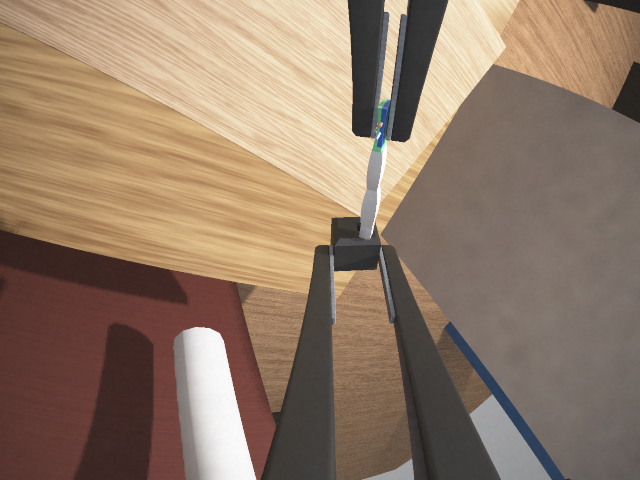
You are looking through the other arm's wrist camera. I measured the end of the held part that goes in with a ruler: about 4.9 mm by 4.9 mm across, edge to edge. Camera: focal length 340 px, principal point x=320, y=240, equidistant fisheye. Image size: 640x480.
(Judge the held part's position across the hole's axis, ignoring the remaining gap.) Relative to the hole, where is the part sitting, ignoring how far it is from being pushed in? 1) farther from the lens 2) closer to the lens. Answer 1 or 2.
2
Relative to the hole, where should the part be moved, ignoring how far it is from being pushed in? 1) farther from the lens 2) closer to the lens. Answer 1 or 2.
1
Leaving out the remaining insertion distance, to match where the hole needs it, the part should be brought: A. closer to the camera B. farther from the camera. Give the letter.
B
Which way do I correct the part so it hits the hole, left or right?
left
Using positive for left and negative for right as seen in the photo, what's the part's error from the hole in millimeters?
-1.7 mm
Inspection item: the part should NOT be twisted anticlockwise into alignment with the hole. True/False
False
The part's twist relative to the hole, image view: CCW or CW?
CW
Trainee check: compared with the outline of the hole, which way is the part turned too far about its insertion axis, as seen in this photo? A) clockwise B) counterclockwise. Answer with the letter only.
A
